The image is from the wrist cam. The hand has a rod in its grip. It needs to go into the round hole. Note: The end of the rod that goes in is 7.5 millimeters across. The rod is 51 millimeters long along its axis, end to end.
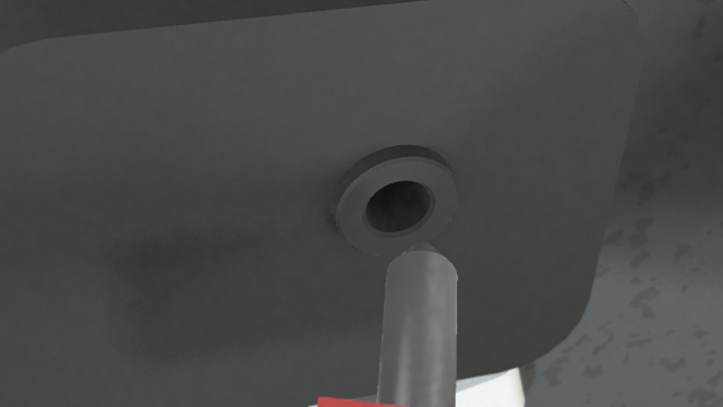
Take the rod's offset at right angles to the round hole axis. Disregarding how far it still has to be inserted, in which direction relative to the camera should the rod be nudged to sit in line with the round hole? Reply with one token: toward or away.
away

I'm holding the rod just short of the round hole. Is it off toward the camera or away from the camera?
It's off toward the camera.

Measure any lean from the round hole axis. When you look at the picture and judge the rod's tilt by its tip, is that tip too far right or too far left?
The tip is too far right.

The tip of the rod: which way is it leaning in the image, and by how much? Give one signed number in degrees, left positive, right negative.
-18°

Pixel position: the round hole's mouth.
(399, 209)

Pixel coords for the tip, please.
(422, 246)

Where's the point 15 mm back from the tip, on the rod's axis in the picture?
(418, 351)

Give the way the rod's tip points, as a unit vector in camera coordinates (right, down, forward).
[0.08, -0.60, 0.80]

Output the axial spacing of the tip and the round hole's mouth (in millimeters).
9

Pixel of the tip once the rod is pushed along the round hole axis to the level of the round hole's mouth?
(399, 195)
